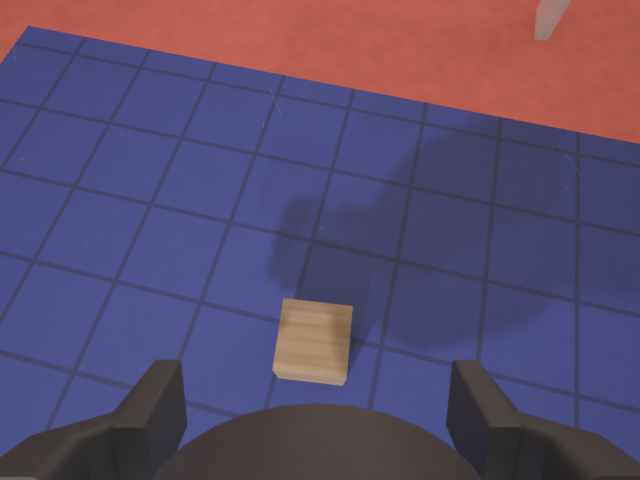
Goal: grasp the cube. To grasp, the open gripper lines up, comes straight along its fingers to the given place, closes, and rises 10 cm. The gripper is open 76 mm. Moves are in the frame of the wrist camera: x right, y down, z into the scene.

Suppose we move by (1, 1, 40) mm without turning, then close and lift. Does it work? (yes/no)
yes

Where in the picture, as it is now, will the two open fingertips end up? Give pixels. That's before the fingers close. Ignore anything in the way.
(220, 358) and (419, 358)

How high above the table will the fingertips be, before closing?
28 mm

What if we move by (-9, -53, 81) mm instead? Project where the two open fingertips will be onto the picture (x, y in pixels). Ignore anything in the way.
(219, 221) and (378, 221)

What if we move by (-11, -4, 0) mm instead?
(147, 378) and (411, 378)
